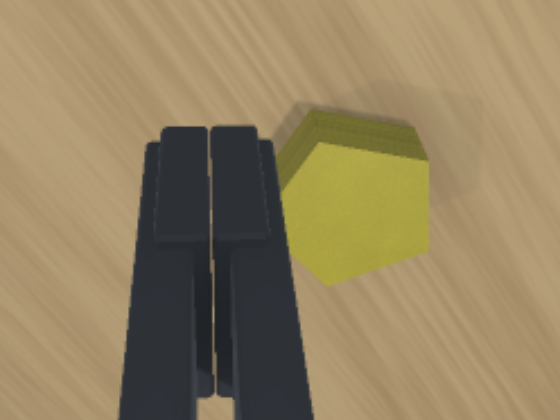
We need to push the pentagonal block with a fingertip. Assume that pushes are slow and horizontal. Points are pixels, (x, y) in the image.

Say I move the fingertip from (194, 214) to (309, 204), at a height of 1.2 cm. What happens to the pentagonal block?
It slides along with almost no turn.

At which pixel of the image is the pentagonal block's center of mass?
(347, 196)
